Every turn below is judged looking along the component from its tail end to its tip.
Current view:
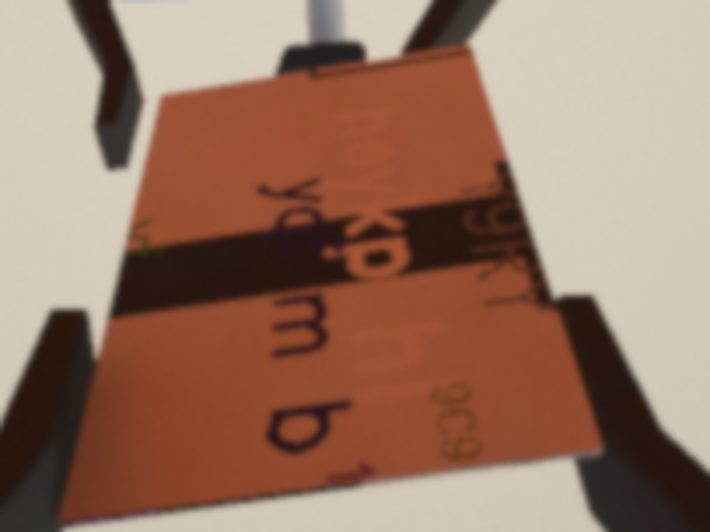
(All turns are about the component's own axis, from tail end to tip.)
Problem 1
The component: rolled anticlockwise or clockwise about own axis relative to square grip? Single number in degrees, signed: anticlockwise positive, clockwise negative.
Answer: 8.5
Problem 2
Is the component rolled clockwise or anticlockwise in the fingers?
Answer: Anticlockwise
